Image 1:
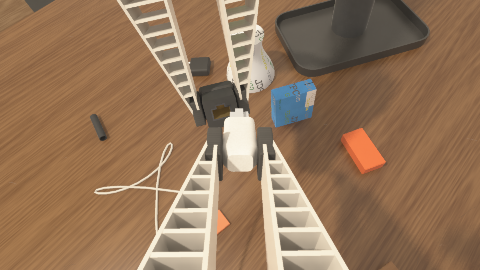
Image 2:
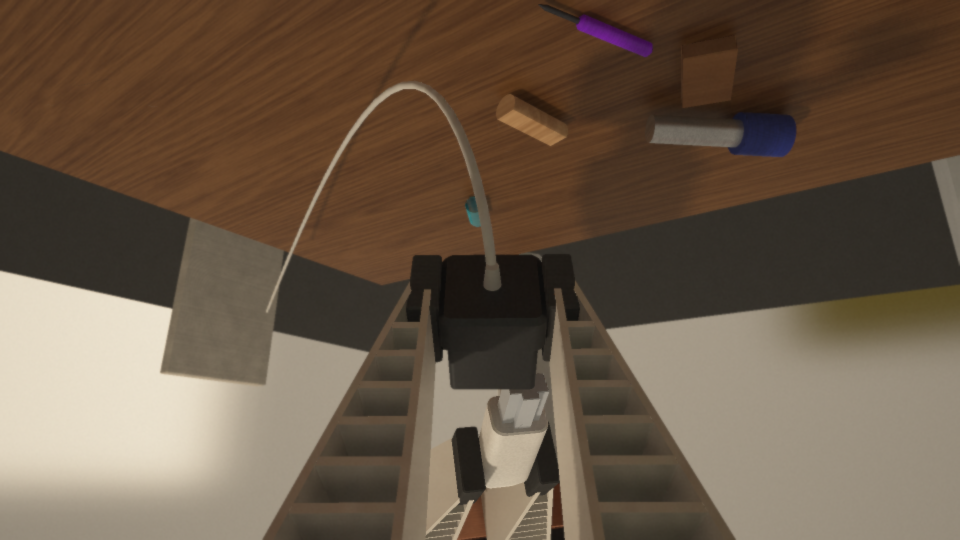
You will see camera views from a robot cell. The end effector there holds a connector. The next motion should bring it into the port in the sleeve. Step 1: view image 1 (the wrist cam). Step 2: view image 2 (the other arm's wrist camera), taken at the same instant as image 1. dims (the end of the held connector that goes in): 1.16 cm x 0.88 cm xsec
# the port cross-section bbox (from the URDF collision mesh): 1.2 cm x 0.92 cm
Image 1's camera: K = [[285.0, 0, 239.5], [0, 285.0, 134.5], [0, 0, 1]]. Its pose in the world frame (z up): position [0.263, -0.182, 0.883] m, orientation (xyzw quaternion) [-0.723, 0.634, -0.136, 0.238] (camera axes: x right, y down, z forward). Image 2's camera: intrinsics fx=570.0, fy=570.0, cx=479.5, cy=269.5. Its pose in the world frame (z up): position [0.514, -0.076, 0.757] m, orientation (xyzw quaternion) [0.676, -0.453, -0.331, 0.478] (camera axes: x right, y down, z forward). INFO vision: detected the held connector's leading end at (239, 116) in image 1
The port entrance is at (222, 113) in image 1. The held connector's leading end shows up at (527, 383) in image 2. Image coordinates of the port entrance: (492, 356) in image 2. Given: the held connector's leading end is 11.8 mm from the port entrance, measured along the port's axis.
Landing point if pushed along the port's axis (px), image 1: (236, 109)

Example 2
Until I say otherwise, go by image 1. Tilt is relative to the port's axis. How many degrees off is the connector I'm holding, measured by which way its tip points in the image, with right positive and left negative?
8.5°

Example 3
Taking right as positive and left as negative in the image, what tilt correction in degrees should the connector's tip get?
-8.5°
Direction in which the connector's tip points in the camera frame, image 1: [-0.01, -0.49, 0.87]
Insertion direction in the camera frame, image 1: [-0.16, -0.47, 0.87]
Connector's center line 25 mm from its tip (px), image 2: (512, 430)
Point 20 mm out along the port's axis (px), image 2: (491, 399)

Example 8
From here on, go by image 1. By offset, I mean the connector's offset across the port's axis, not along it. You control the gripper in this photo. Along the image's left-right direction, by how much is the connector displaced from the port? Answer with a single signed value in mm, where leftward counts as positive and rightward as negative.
-10.1 mm
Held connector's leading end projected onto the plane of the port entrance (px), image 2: (529, 357)

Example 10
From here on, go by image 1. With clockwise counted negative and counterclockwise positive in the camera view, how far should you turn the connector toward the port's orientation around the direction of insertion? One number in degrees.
+10.7°

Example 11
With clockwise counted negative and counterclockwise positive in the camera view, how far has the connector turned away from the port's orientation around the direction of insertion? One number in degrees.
-10.7°

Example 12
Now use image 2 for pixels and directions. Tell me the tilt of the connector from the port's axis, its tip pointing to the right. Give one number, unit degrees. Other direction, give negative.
8.5

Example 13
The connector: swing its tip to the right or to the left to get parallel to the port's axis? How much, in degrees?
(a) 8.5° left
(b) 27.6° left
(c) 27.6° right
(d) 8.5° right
a
